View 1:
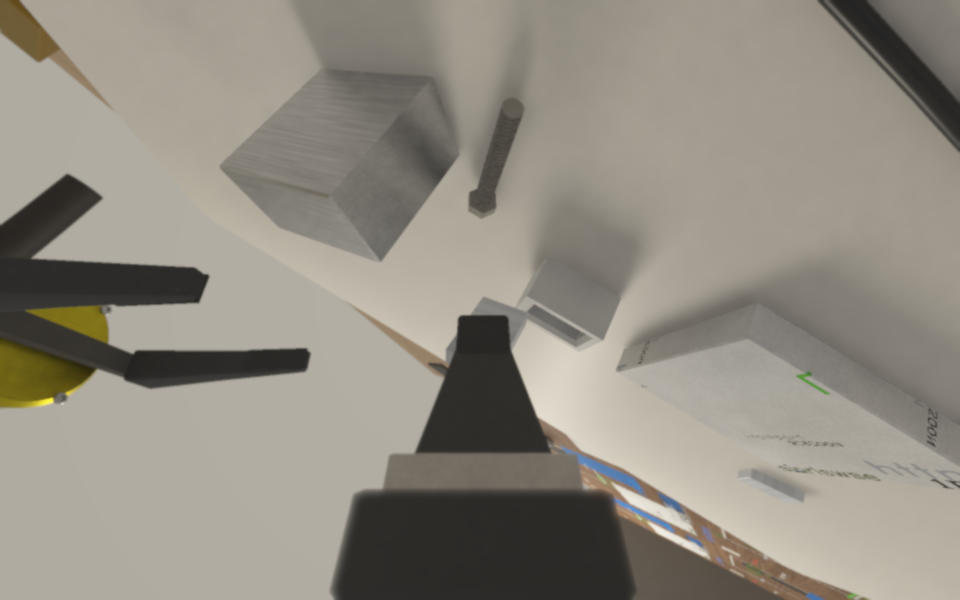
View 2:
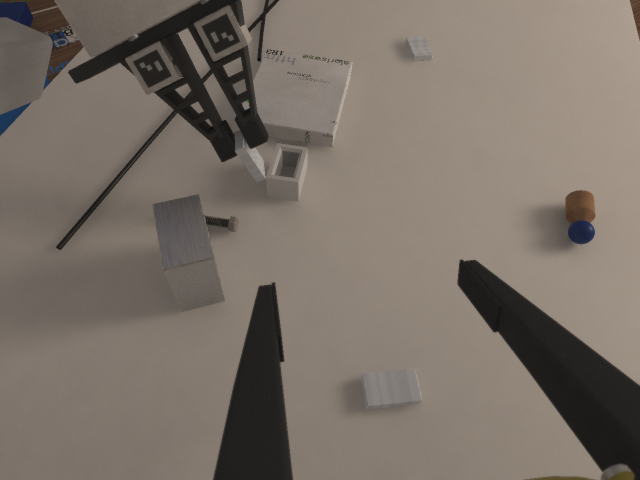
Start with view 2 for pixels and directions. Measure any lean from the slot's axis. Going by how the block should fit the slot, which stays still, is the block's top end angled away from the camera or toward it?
The top end is angled 2 degrees away from the camera.
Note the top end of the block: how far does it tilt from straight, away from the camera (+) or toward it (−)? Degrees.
2°
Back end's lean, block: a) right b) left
b
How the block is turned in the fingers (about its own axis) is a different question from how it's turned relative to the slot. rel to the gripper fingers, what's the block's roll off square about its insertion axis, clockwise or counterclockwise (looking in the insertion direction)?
clockwise
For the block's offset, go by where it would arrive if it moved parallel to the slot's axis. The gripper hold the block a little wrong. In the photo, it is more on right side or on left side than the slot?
Left side
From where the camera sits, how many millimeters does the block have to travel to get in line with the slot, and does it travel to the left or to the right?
14.7 mm, to the right
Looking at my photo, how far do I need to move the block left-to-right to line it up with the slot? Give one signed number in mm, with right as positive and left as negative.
+14.7 mm
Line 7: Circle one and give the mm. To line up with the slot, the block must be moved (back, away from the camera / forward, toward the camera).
Back, away from the camera, 14.2 mm
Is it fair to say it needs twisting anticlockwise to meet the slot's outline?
No
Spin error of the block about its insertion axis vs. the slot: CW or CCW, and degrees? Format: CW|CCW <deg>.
CCW 18
